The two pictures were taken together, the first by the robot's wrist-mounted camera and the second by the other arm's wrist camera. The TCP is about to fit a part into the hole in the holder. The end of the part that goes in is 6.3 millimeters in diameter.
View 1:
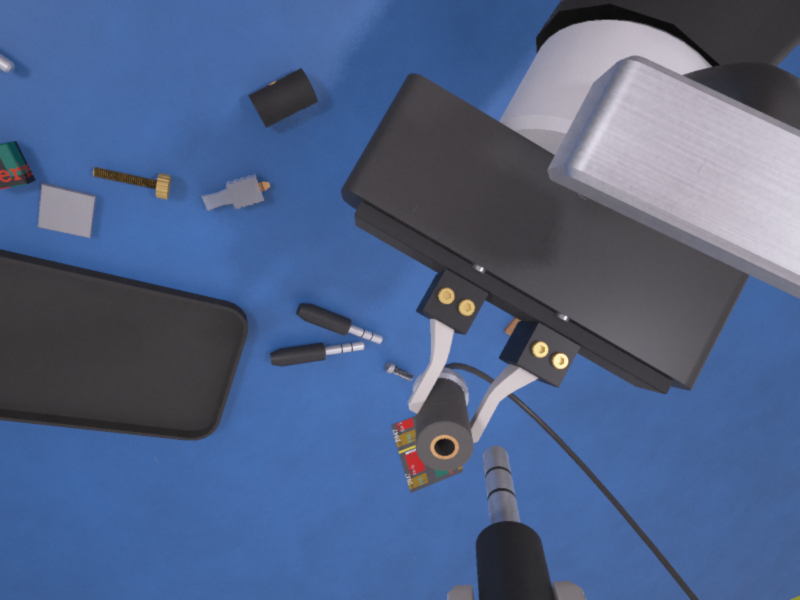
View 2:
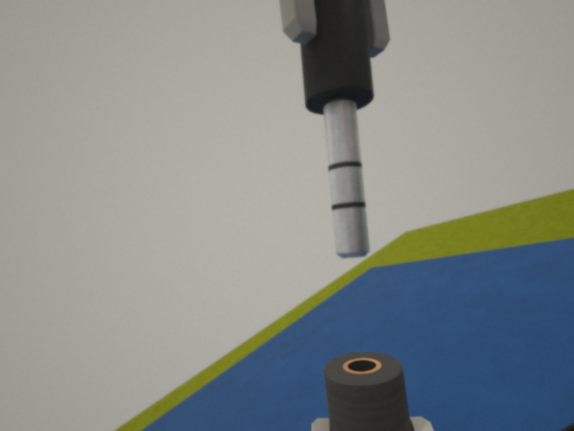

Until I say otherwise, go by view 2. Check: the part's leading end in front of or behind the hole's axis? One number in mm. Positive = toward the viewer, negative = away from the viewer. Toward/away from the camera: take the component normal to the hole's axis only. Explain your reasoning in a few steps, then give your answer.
View 2: leading end at [353, 257], hole at [361, 365]
View 1: leading end at [495, 454], hole at [444, 447]
Let g be the gap along the axis, d the offset away from view 2's camera, and s the offset to the right in view 2
s ≈ 1.2 mm
In view 2 it looks 18.6 mm out along the axis: 0.93 g + 0.37 d = 18.6
In view 1 it looks 12.9 mm across the axis (right is positive): -0.64 d - 0.77 s = 12.9
Solving: g = 28.6 mm, d = -21.6 mm
Final answer: 21.6
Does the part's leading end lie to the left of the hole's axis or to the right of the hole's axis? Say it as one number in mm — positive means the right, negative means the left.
1.2
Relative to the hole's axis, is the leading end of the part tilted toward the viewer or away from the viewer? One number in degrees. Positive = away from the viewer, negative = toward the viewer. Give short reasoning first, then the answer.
Leading end at [353, 257]
30 mm back along its center line: [339, 102]
If it were straight, that would be at [332, 100]
The difference has a component of 2.4 px away from the viewer
At about 1.84 px/mm, that's 2.4 / 1.84 = 1.3 mm
Its back end leans asin(1.3 / 30) = 2° that way, so its leading end points toward the viewer
Final answer: -2
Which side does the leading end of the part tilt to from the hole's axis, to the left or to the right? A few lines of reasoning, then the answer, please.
Leading end at [353, 257]
30 mm back along its center line: [339, 102]
If it were straight, that would be at [332, 100]
The difference has a component of 6.7 px to the right
At about 5.28 px/mm, that's 6.7 / 5.28 = 1.3 mm
Its back end leans asin(1.3 / 30) = 2° that way, so its leading end points to the left
Final answer: left
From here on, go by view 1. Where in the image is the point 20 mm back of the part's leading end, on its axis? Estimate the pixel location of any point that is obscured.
[503, 510]
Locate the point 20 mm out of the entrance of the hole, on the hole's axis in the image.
[448, 488]
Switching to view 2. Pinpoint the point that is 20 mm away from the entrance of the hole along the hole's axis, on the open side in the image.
[351, 284]
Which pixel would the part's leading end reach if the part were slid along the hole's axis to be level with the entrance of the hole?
[373, 413]
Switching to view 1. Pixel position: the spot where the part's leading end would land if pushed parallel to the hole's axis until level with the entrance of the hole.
[481, 398]
